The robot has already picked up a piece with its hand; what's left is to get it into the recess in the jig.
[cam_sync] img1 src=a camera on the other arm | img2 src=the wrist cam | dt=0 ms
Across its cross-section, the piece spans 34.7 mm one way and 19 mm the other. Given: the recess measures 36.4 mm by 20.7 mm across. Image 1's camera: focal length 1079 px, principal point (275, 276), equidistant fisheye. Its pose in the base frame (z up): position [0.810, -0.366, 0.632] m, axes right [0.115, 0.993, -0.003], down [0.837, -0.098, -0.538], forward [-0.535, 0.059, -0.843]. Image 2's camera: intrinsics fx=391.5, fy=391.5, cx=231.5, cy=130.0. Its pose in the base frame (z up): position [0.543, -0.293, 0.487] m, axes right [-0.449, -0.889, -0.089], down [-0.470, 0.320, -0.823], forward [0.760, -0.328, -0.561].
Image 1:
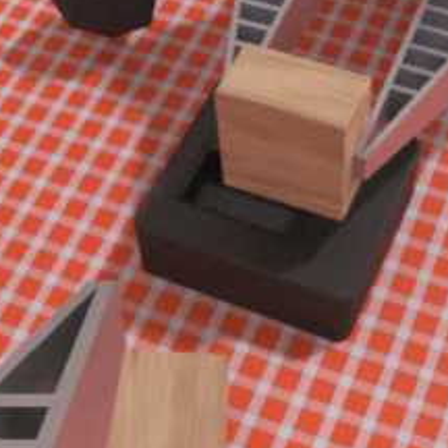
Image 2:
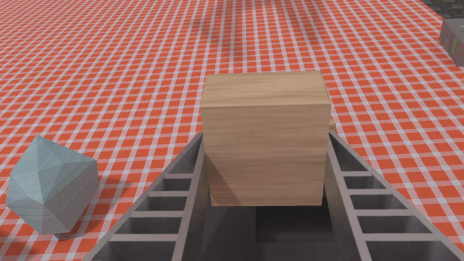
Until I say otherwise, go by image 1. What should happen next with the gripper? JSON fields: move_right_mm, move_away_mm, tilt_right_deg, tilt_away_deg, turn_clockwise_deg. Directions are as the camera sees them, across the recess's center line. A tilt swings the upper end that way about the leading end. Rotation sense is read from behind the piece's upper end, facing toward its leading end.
{"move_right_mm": -12.6, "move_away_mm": 6.1, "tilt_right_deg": 2, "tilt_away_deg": -1, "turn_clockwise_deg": 0}
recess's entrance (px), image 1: (251, 188)
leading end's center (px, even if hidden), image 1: (295, 178)
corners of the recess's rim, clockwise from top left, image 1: (209, 144), (322, 182), (295, 236), (179, 195)
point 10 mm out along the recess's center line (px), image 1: (250, 167)
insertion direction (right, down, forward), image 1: [0.00, 0.54, 0.84]
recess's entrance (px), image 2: (306, 213)
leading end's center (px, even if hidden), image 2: (265, 186)
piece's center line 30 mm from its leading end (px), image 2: (264, 111)
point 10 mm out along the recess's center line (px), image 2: (307, 192)
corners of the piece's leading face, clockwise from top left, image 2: (218, 170), (312, 168), (319, 205), (213, 206)
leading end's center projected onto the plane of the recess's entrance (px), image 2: (266, 213)
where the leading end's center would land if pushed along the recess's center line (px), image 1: (295, 205)
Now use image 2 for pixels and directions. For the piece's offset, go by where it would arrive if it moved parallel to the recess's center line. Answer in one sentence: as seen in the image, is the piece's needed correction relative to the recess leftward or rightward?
Its needed correction is rightward.
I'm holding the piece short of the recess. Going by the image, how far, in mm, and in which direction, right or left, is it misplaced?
14.1 mm, left
